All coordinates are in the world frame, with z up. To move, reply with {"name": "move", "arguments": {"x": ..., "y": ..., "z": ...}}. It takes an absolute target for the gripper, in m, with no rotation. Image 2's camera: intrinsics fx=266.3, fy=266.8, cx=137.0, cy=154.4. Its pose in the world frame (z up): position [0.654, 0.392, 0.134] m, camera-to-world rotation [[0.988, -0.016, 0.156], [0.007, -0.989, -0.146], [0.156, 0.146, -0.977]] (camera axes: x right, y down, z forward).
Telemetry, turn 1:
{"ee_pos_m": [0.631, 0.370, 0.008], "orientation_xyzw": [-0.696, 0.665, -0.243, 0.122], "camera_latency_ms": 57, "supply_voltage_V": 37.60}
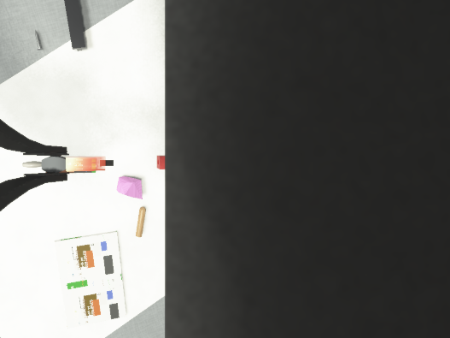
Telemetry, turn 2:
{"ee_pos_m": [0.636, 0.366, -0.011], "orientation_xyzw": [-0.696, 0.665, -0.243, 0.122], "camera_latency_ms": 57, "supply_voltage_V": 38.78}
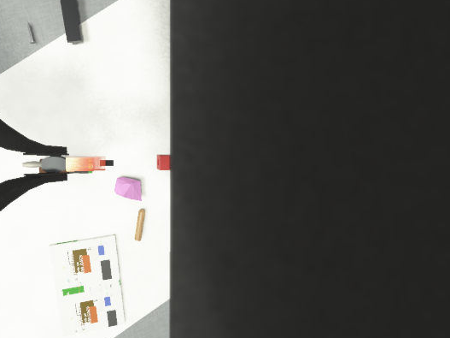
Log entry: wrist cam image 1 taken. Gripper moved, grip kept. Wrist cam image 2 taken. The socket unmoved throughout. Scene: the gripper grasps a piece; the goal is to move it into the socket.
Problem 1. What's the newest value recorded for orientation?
[-0.696, 0.665, -0.243, 0.122]

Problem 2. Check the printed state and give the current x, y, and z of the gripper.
[0.636, 0.366, -0.011]
